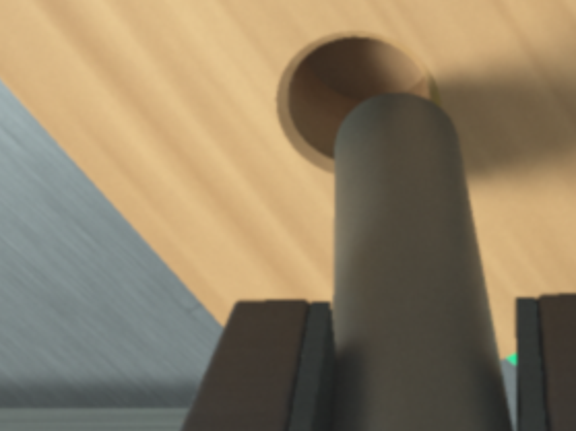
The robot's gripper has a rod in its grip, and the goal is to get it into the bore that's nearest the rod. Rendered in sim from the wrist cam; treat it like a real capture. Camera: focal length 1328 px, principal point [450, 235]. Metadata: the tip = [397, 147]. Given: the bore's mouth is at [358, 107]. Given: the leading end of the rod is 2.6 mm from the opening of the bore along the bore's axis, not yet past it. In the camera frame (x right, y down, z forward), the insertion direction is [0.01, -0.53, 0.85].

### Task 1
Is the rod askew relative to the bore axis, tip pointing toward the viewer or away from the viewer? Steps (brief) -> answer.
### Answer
If it were straight, the rod would be seen about 29° from end-on
It's seen about 24° from end-on
Its back end leans 29 - 24 = 5° toward the viewer, so its tip points away from the viewer
=> away

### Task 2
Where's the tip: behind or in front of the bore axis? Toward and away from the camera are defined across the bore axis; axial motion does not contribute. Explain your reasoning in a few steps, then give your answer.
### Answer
Tip at [397, 147], bore at [358, 107]
Gap along the axis ≈ 2.6 mm
Pushed straight in, it lands at [398, 137]
Its miss has a component of 25.2 px away from the viewer
Scale that way ≈ 7.34 px/mm
Offset = 25.2 / 7.34 = 3.4 mm
=> behind

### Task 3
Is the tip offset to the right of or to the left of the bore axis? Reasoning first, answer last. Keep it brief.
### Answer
Tip at [397, 147], bore at [358, 107]
Gap along the axis ≈ 2.6 mm
Pushed straight in, it lands at [398, 137]
Its miss has a component of 43.1 px to the right
Scale that way ≈ 8.29 px/mm
Offset = 43.1 / 8.29 = 5.2 mm
=> right

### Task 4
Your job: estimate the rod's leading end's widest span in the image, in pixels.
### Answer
113 px

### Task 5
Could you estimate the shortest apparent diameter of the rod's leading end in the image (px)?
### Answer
102 px

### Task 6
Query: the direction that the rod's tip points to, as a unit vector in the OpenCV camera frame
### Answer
[-0.07, -0.47, 0.88]
